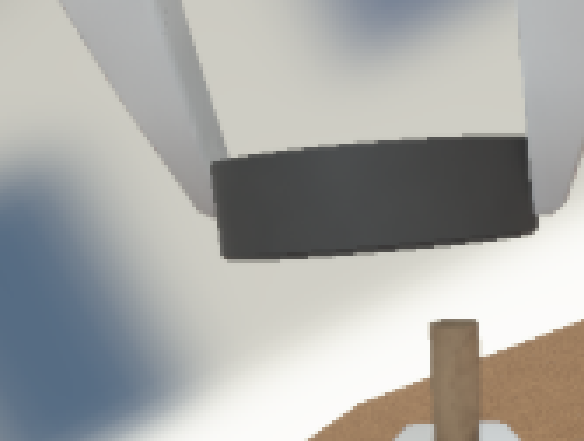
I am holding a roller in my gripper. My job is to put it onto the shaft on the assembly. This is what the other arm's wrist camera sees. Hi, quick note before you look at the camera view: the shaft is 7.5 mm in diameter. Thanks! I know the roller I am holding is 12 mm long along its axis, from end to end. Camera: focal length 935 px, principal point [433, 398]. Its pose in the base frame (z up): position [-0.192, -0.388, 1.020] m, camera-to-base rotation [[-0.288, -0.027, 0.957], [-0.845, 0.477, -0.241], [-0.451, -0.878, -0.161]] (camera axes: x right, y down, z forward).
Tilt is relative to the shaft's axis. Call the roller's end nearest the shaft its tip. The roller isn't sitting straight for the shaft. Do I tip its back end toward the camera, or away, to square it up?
Toward
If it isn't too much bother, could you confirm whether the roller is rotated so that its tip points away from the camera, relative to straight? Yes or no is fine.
No
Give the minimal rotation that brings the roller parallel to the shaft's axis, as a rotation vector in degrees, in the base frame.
[2, -4, -1]
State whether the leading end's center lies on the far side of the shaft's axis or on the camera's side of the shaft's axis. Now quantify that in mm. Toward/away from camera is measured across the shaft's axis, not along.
Hard to tell from this view: probably between 12 mm to the camera's side and 0 mm. A closer look or another angle would help.
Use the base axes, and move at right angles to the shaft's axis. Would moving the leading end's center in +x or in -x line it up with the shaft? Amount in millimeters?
4 mm +x
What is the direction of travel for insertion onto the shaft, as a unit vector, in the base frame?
[0.22, 0.37, -0.90]
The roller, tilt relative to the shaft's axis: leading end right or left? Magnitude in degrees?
3° right
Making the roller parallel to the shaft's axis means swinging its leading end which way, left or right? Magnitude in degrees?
3° left
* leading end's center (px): [381, 246]
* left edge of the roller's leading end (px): [224, 259]
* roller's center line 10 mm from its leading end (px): [374, 170]
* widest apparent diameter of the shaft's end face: 51 px
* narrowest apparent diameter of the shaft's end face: 9 px
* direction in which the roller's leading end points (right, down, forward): [0.08, 0.98, 0.20]
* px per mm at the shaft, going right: 6.8
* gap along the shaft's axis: 12 mm
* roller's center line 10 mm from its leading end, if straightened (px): [377, 170]
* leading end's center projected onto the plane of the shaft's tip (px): [385, 334]
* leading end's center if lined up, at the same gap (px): [451, 238]
